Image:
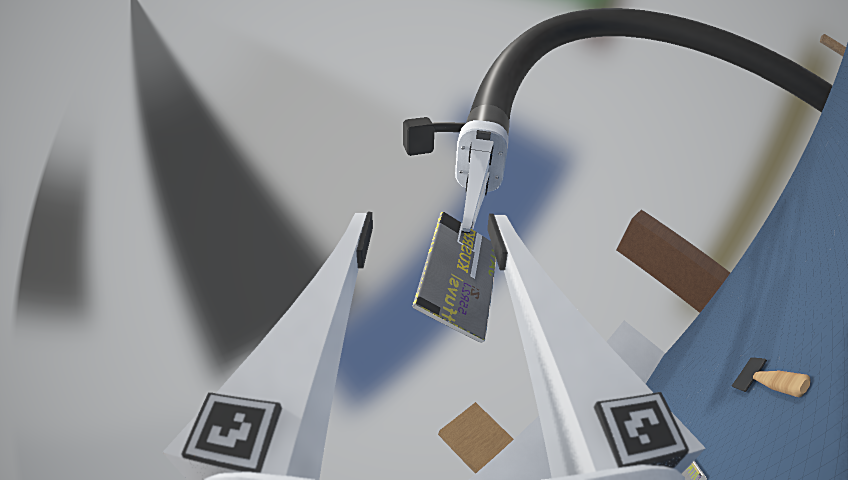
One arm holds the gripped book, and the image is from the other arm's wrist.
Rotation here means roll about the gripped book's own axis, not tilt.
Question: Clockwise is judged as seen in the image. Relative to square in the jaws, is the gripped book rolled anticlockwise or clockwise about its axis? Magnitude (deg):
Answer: clockwise, 30°

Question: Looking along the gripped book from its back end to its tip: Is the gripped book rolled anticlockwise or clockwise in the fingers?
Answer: anticlockwise

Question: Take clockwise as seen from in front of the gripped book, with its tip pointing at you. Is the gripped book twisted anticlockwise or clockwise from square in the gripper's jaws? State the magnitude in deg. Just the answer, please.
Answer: clockwise, 30°

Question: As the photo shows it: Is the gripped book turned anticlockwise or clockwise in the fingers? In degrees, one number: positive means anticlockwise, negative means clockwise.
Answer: -30
